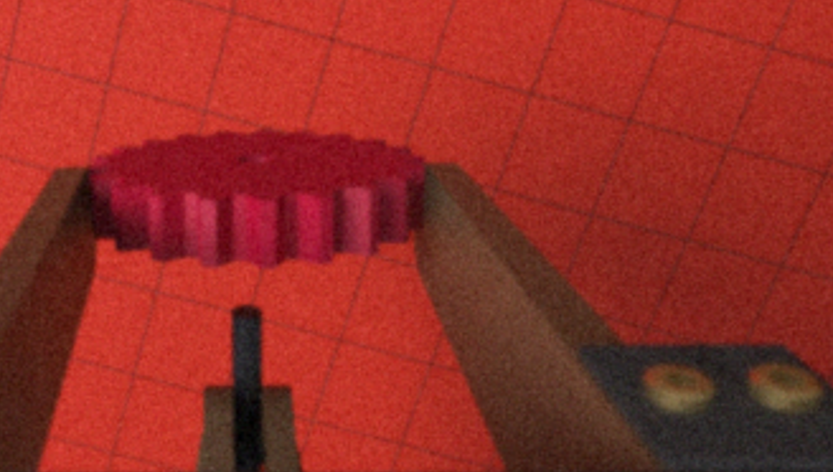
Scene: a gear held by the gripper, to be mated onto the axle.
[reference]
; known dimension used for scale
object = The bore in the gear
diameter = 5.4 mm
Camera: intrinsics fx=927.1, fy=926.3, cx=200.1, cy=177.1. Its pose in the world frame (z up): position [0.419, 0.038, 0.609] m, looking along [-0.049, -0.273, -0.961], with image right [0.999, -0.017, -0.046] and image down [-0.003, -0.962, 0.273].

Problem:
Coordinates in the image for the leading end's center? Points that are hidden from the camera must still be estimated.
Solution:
(254, 216)

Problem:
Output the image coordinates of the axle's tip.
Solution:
(246, 311)

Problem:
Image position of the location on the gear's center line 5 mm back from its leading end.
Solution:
(254, 184)

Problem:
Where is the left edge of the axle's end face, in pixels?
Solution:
(231, 311)

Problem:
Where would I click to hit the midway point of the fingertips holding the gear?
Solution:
(254, 205)

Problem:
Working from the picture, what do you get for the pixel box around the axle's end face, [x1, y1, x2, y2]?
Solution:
[231, 304, 262, 318]

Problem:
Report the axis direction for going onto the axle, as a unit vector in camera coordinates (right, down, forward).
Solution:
[0.02, 0.95, 0.32]

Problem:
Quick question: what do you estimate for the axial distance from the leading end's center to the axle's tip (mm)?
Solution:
16.6

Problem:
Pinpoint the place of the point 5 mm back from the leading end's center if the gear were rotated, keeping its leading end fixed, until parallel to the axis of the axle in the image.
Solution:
(254, 185)

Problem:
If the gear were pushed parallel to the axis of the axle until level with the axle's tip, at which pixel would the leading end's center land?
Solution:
(254, 311)

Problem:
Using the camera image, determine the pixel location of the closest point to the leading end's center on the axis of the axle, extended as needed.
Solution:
(246, 215)

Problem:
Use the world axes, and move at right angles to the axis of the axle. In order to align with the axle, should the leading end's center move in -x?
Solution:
Yes

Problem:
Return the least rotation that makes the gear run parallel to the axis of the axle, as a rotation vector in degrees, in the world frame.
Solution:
[6, 0, -1]

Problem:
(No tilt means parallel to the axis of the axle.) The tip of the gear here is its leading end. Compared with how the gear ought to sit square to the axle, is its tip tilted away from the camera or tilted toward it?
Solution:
Toward it

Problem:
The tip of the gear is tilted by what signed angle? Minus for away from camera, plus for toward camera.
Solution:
+6°

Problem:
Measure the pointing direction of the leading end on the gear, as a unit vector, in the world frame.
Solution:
[0.01, -1.00, 0.05]

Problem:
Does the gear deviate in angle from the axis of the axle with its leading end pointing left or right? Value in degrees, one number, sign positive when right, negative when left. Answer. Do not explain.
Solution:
+1
